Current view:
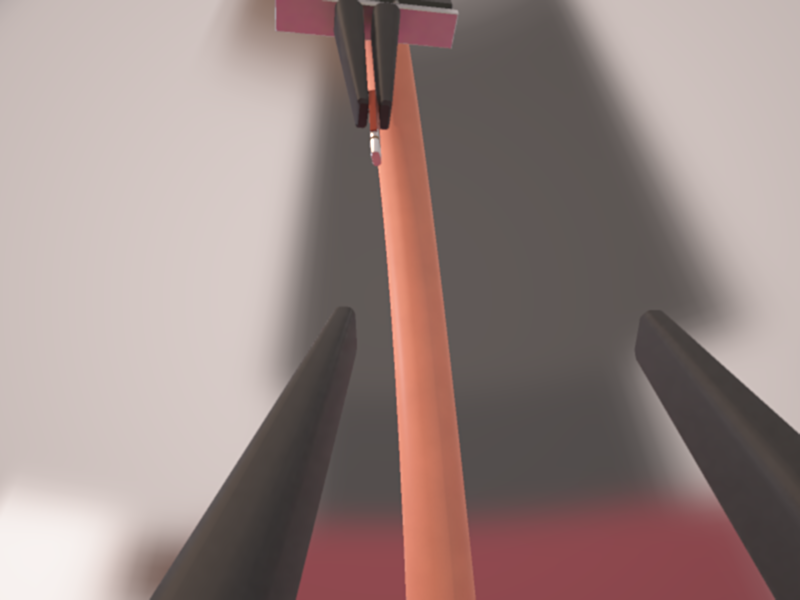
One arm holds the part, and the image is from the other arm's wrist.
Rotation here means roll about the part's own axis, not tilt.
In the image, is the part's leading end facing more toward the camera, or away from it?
toward

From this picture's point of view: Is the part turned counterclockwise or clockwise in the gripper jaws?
counterclockwise

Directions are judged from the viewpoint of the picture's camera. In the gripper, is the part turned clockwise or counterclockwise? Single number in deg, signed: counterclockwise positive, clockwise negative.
16.8
